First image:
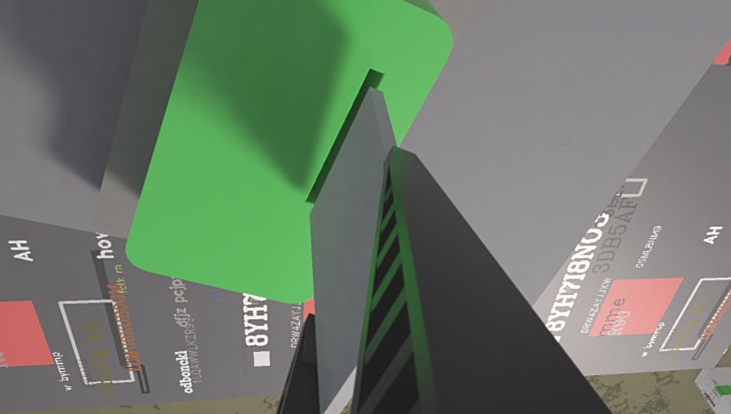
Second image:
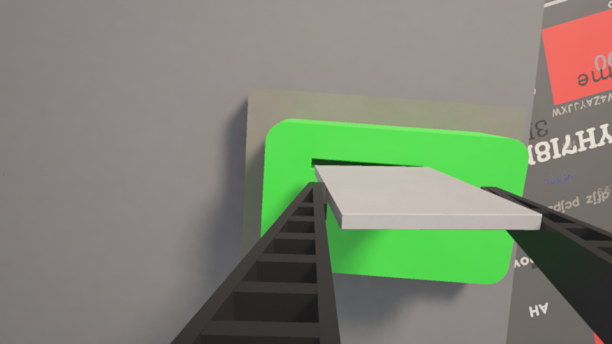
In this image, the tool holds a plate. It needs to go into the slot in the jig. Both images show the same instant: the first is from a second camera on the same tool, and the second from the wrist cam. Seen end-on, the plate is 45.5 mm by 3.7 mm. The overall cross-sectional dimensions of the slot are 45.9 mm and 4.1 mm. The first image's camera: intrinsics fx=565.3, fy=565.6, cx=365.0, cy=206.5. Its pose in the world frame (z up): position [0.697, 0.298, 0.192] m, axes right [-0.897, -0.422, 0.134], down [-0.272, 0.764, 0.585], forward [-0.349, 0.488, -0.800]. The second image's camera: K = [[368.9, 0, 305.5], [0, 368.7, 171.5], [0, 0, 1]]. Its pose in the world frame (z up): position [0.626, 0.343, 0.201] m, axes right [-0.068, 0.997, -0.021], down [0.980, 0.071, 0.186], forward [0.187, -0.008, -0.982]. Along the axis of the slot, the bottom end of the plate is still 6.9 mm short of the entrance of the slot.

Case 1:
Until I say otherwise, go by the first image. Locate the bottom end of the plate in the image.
(343, 157)
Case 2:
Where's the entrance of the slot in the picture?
(342, 141)
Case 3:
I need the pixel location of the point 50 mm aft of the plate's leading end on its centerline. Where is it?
(362, 295)
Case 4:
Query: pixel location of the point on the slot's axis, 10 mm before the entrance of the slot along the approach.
(345, 159)
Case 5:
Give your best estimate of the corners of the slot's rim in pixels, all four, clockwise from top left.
(370, 68), (383, 74), (318, 204), (305, 201)
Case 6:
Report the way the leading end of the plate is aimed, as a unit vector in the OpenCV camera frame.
[-0.11, -0.65, 0.75]
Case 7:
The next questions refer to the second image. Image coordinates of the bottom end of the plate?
(371, 170)
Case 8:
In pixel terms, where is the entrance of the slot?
(366, 167)
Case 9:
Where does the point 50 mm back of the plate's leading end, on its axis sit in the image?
(417, 203)
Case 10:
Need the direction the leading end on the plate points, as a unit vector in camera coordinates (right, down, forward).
[-0.07, -0.18, 0.98]
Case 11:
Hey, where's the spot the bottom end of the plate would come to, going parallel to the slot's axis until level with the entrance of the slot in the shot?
(369, 167)
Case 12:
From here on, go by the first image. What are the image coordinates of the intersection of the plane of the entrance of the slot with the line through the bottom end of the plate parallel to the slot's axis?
(340, 145)
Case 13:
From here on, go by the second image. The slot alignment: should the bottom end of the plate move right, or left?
left
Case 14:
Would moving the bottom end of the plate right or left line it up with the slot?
left
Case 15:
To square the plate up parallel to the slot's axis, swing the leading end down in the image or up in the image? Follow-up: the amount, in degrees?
0°
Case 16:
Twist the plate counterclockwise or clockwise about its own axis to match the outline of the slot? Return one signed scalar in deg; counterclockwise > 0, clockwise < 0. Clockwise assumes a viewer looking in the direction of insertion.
-3
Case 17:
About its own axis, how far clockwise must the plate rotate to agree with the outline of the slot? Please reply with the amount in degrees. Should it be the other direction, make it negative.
3
